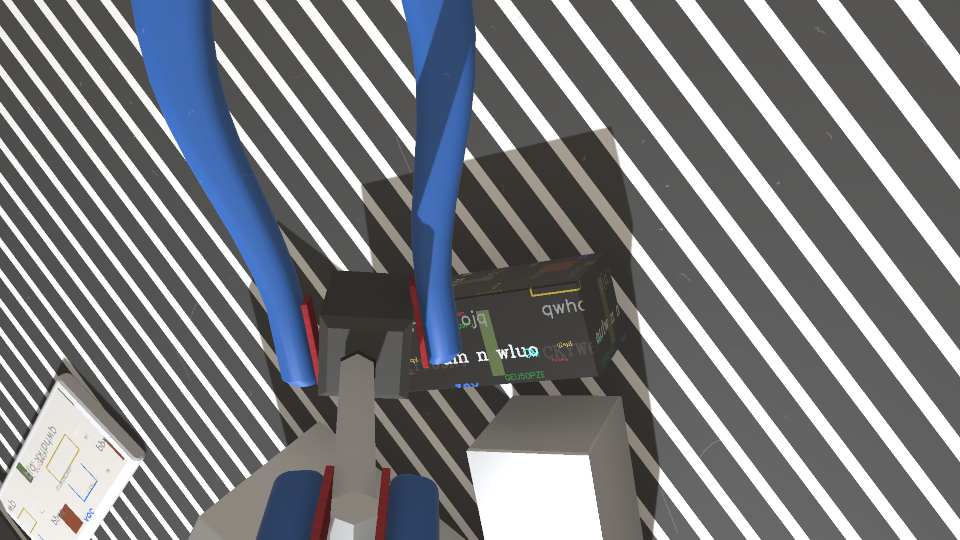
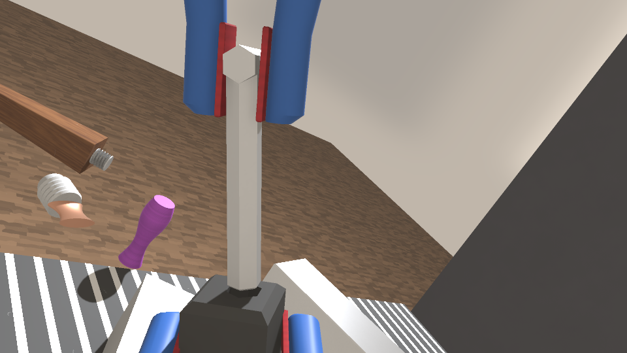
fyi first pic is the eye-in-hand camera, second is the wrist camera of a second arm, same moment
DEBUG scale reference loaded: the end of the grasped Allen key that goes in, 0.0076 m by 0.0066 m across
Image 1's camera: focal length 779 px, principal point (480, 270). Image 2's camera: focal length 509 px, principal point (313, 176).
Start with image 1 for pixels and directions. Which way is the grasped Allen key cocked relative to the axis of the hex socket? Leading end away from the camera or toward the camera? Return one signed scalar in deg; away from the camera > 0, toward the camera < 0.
-1
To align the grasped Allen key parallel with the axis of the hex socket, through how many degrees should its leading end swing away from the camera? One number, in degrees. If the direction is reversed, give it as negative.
1
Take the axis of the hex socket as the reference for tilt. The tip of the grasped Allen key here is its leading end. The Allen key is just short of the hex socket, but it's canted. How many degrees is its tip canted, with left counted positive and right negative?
+4°
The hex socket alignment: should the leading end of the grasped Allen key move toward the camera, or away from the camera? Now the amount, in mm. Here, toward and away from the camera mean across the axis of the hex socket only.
away, 0.5 mm
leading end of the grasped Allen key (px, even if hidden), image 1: (356, 369)
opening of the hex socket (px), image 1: (357, 368)
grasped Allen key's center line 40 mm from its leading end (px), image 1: (354, 494)
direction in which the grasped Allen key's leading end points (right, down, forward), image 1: [-0.13, -0.37, 0.92]
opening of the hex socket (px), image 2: (244, 289)
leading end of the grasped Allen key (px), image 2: (244, 284)
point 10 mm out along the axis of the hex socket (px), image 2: (246, 247)
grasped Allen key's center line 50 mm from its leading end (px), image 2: (244, 54)
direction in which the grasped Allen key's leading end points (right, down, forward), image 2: [-0.03, 0.98, 0.19]
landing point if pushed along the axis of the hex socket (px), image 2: (243, 290)
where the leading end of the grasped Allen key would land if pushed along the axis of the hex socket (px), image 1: (357, 366)
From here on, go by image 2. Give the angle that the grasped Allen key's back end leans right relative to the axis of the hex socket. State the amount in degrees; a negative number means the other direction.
-3
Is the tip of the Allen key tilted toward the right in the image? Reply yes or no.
yes
